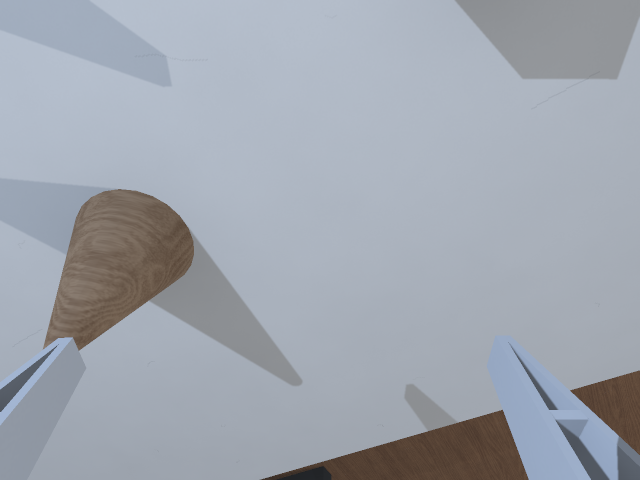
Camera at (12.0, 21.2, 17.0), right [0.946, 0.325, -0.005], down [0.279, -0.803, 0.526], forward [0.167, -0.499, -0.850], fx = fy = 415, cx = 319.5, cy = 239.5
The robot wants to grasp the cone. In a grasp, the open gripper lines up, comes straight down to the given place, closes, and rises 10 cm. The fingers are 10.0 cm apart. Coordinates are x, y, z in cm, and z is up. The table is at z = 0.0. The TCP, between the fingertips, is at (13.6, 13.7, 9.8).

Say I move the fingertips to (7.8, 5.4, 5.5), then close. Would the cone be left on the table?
Yes.

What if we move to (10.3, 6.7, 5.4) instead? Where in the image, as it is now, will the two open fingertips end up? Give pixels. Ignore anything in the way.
(41, 365) and (288, 363)

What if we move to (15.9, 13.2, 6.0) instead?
(206, 292) and (503, 290)
